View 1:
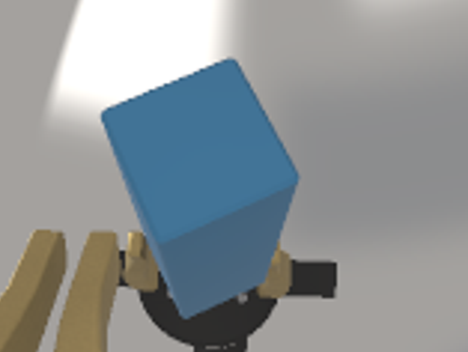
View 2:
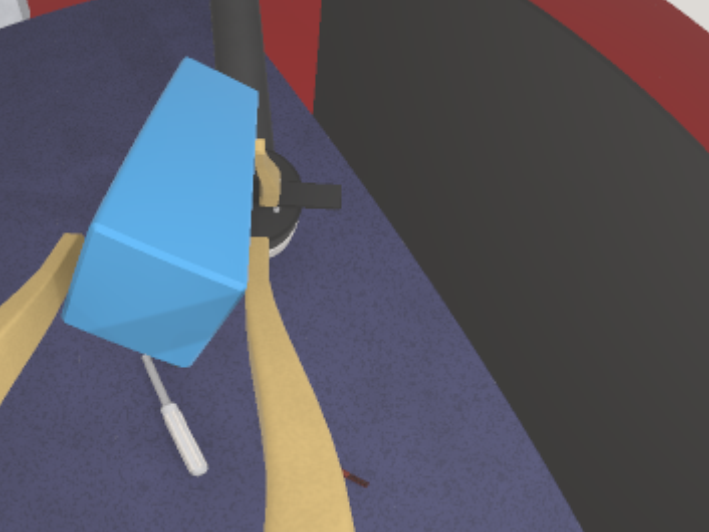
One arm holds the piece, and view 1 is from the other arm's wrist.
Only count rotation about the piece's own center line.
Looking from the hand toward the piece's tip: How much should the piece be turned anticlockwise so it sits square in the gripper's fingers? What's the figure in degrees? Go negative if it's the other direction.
28
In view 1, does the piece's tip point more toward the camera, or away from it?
Toward
